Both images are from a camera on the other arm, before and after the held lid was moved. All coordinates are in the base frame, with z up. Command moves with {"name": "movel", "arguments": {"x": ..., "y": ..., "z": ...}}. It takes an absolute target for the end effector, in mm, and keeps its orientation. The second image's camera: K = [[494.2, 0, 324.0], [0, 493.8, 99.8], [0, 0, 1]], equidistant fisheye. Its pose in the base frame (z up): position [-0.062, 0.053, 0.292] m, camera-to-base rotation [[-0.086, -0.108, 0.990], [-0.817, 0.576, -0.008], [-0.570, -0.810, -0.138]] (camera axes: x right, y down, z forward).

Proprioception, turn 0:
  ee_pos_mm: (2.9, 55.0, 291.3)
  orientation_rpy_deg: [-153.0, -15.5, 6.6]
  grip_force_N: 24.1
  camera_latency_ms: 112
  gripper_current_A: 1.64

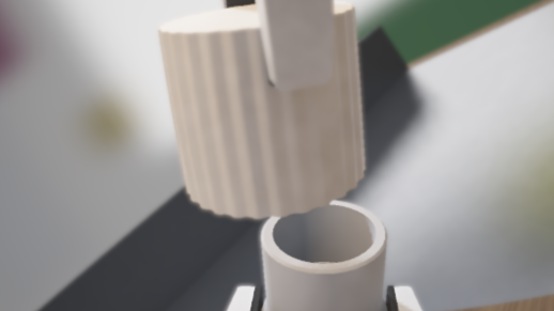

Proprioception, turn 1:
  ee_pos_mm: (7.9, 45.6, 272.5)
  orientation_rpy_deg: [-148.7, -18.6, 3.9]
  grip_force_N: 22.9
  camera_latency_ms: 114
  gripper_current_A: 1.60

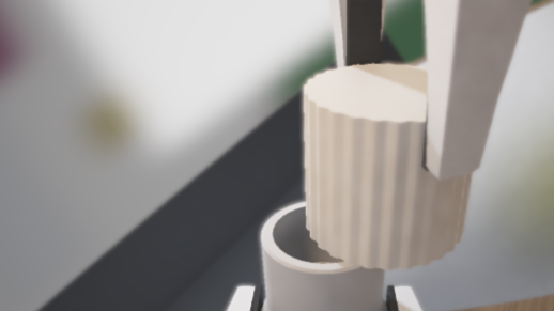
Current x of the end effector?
7.9
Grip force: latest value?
22.9 N
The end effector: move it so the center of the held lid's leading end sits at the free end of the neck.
{"name": "movel", "arguments": {"x": 6.2, "y": 54.2, "z": 277.5}}
